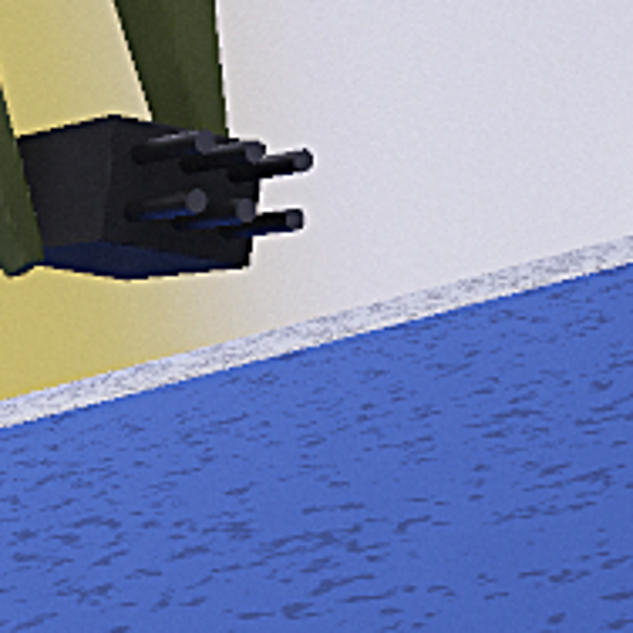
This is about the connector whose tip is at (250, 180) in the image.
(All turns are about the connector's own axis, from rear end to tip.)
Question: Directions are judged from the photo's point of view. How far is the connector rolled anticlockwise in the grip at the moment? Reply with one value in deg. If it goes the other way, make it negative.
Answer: -19

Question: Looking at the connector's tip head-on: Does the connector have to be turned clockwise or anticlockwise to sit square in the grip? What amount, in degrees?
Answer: 19° anticlockwise

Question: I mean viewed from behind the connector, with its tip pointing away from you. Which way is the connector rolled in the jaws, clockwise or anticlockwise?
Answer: Anticlockwise

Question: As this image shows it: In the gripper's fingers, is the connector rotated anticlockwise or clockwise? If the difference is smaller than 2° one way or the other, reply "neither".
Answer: Clockwise
